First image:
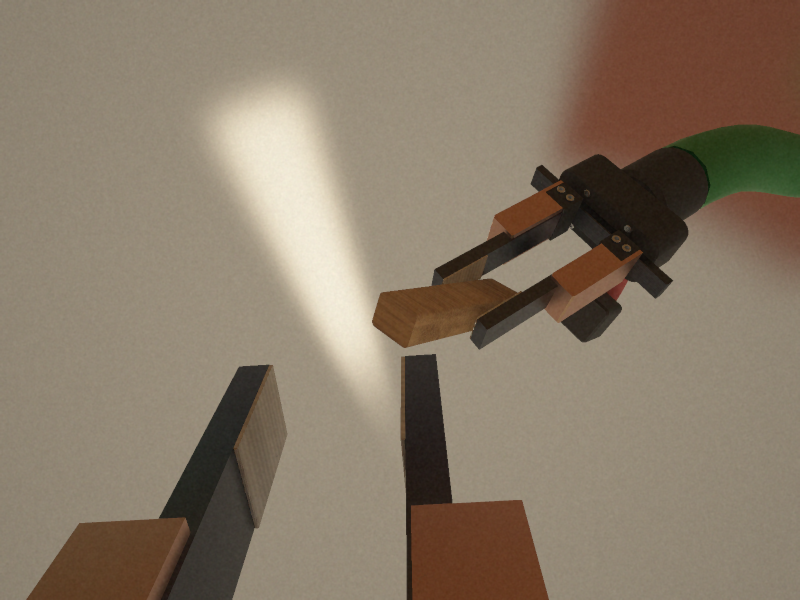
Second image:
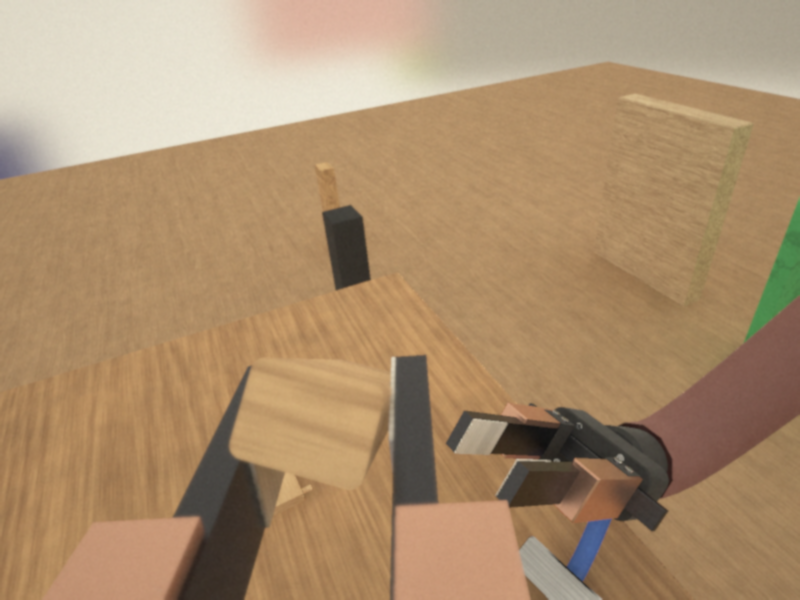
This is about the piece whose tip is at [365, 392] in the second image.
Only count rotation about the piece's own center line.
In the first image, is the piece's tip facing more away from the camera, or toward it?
Toward

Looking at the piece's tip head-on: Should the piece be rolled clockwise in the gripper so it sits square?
Yes

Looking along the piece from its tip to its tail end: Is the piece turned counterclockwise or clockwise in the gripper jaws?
Counterclockwise
